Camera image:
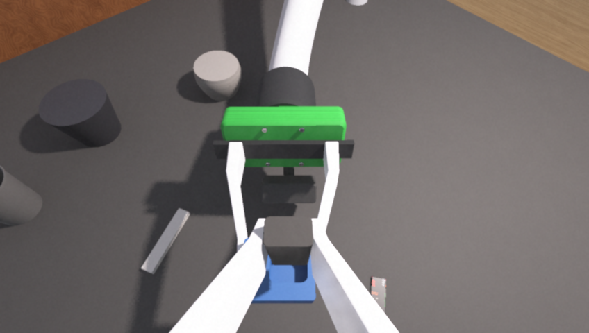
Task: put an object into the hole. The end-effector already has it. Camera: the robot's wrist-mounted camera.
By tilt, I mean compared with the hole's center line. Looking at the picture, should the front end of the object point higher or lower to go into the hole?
lower
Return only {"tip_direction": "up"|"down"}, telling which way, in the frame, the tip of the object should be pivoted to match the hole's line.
{"tip_direction": "down"}
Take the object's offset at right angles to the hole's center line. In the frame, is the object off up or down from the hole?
up
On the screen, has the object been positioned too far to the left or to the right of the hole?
It has been positioned too far to the right.
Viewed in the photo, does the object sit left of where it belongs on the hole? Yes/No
No
